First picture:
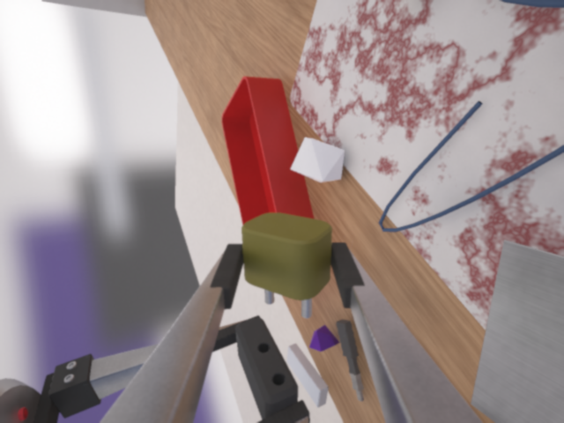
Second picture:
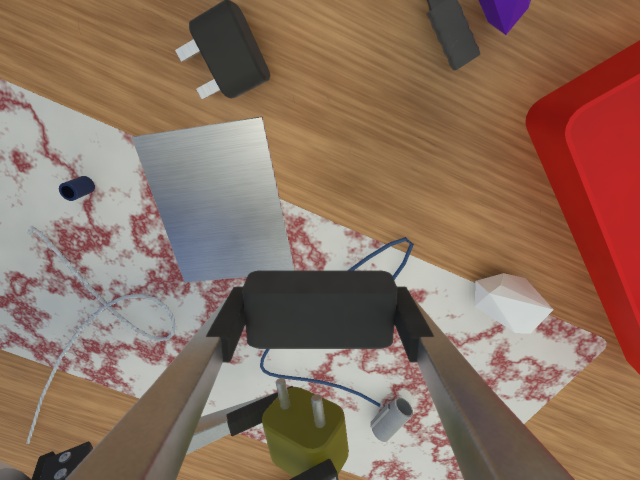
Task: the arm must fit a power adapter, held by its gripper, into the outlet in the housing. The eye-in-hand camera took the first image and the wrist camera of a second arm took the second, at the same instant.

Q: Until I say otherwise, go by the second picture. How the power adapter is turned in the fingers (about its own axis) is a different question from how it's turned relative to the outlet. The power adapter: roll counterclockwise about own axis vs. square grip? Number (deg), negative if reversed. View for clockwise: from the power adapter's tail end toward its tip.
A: -31
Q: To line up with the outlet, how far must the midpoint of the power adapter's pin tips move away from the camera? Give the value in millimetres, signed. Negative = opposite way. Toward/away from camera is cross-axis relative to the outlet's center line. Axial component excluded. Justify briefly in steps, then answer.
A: The second picture: tip at (297, 388), outlet at (299, 336)
The first picture: tip at (287, 308), outlet at (270, 362)
Let g be the gap along the axis, d the offset away from the second picture's camera, and s the offset to the right in the second picture
s ≈ -1.2 mm
In the second picture it looks 21.2 mm out along the axis: 0.81 g - 0.59 d = 21.2
In the first picture it looks 8.2 mm across the axis (right is positive): 0.96 d - 0.27 s = 8.2
Solving: g = 32.1 mm, d = 8.2 mm
Answer: -8.2
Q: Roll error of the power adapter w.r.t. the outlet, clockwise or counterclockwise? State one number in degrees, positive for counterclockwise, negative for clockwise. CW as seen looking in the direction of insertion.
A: 34
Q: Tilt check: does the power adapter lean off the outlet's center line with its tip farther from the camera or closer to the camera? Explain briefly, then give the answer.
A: Tip at (297, 388)
30 mm back along its center line: (306, 438)
If it were straight, that would be at (299, 441)
The difference has a component of 2.1 px farther from the camera
At about 1.97 px/mm, that's 2.1 / 1.97 = 1.1 mm
Its tail end leans asin(1.1 / 30) = 2° that way, so its tip points closer to the camera
Answer: Closer
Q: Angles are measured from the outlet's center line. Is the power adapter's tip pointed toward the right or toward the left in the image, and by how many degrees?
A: Toward the left, 7°
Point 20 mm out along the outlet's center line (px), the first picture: (269, 331)
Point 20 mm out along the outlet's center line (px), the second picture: (300, 379)
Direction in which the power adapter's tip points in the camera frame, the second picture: [-0.11, -0.91, -0.39]
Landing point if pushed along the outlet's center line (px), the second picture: (295, 323)
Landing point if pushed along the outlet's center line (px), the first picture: (287, 359)
